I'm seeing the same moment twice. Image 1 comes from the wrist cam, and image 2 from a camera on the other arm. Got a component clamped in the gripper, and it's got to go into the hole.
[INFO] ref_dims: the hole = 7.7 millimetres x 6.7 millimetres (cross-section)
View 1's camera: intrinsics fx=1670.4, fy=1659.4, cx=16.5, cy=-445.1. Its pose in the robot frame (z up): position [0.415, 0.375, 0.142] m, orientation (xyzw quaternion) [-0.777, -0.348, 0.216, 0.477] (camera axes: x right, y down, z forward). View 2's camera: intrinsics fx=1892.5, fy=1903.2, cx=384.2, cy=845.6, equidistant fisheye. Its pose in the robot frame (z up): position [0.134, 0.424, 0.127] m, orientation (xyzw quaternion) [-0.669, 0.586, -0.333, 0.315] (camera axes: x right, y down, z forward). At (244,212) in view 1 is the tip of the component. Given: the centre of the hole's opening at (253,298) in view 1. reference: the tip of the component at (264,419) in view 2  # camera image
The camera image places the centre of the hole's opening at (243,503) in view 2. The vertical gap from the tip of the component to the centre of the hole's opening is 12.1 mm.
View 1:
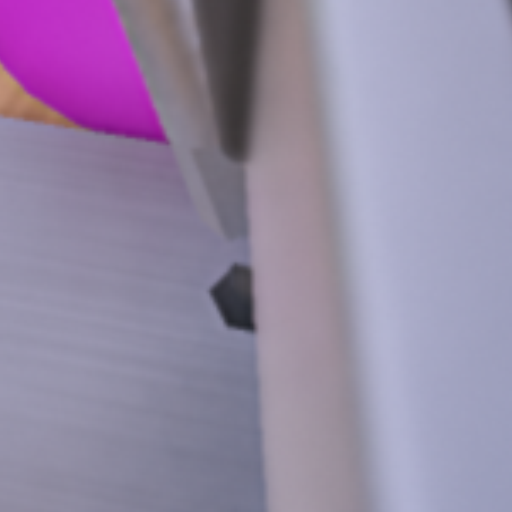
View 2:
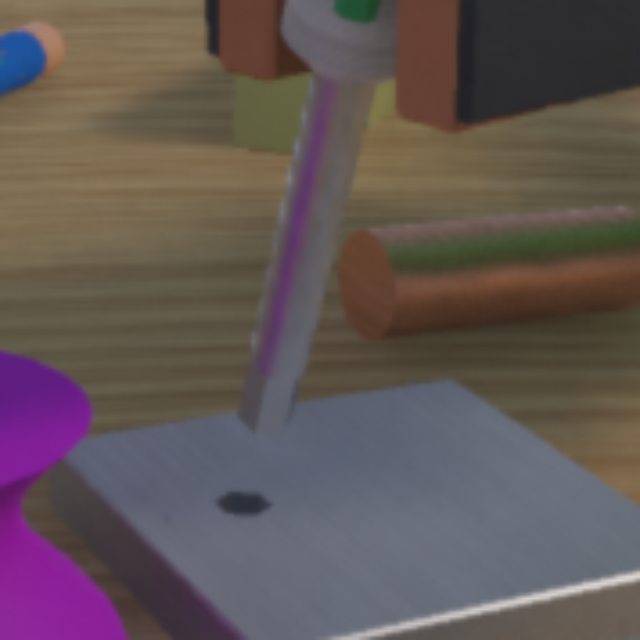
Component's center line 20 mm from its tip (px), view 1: (168,15)
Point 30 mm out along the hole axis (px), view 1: (276,31)
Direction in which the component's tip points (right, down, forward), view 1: [0.34, 0.89, 0.31]
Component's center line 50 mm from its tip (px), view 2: (341,91)
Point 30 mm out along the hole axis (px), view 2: (253,284)
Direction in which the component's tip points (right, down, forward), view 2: [-0.21, 0.56, 0.80]
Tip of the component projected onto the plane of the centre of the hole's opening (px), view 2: (260,505)
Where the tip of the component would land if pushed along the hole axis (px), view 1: (236,313)
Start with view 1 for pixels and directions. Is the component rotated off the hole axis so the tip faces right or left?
Right
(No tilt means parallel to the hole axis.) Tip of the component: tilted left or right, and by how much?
Right by 21°
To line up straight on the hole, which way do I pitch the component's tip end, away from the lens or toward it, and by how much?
Away from the lens, 3°
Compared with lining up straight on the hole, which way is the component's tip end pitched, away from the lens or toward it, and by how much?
Toward the lens, 3°
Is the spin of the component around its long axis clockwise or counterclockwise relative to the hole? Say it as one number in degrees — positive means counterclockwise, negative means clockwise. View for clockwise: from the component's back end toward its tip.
+14
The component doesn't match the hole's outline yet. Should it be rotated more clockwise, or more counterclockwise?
It should be rotated more clockwise.
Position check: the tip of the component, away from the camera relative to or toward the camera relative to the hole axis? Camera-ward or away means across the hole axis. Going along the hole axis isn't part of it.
Toward
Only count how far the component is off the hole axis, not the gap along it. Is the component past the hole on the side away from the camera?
No
